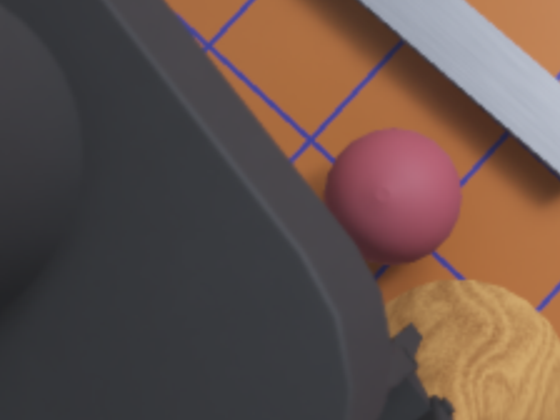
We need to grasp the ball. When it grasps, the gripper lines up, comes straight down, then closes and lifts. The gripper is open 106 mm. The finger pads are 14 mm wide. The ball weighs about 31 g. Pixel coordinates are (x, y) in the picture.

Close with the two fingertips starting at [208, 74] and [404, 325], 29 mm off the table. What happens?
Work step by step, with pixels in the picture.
Way in: clear.
The fingers overlap it by 10 mm from their tips.
They only catch its edge, so the first finger pushes it aside.
Answer: A finger catches its edge, and pushes it aside.
